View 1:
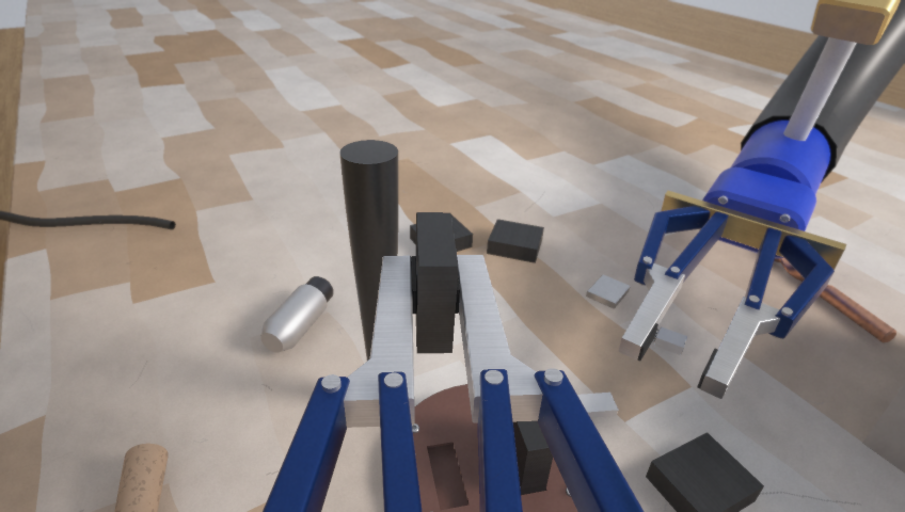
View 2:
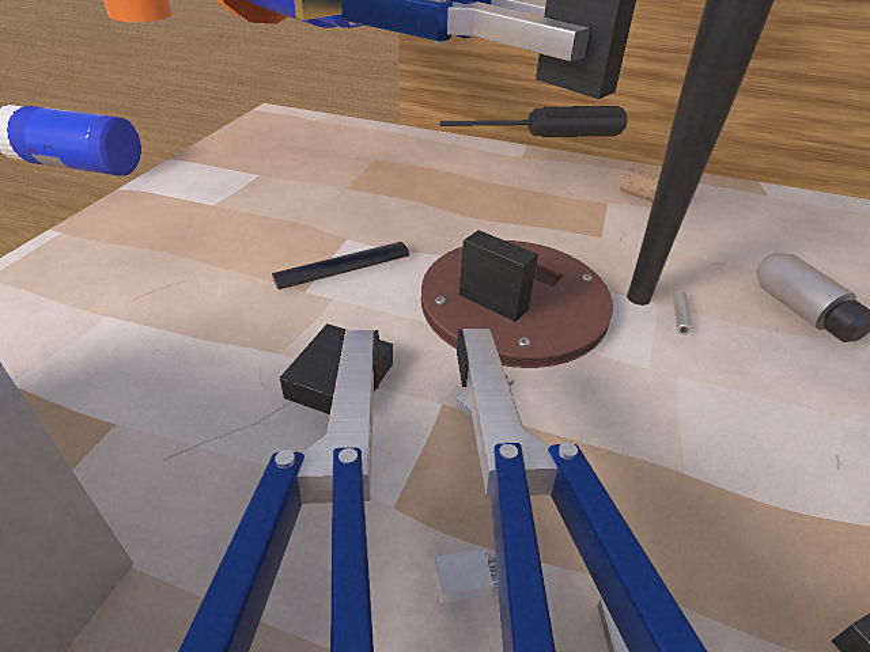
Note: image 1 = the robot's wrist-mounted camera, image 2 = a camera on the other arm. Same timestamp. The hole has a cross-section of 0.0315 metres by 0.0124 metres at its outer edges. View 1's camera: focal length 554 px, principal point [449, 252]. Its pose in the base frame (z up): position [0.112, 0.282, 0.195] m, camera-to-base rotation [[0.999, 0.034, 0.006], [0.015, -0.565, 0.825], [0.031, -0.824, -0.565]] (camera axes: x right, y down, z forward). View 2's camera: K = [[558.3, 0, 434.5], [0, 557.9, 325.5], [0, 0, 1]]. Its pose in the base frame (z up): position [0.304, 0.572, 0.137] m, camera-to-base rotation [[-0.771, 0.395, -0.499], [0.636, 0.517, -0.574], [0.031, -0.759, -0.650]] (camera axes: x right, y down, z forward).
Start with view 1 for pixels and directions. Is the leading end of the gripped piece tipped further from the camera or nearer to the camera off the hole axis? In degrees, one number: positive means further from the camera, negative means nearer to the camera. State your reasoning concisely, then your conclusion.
If it were straight, the gripped piece would be seen about 48° from end-on
It's seen about 48° from end-on
Its tail end leans 48 - 48 = 0°
Answer: 0

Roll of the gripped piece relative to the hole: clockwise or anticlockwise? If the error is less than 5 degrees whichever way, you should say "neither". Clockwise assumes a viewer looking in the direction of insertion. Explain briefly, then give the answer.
Across its leading end, its midline runs from [415, 322] to [449, 322]
Matched to the hole, that would run from [416, 324] to [448, 320]
So it's rolled about 8° clockwise
Answer: Clockwise

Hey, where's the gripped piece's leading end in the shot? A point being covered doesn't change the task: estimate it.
[432, 322]

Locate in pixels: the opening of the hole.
[447, 474]

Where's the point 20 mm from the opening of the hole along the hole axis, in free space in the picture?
[448, 445]

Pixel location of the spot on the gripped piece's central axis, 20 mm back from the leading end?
[434, 276]

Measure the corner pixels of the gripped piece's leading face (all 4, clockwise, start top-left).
[415, 294], [446, 294], [452, 353], [416, 354]

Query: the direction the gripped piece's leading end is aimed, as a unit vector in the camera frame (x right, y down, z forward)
[-0.05, 0.83, 0.56]

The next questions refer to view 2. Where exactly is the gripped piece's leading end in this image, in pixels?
[574, 86]

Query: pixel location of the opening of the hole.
[530, 269]

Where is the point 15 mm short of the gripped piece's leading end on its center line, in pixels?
[581, 46]

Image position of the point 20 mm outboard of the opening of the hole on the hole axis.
[536, 234]

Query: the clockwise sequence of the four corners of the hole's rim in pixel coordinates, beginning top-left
[497, 263], [510, 252], [564, 275], [552, 286]

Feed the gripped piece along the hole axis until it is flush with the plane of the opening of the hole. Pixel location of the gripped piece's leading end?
[541, 264]

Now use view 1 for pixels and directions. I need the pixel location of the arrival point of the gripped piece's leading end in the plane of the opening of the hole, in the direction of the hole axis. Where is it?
[429, 472]
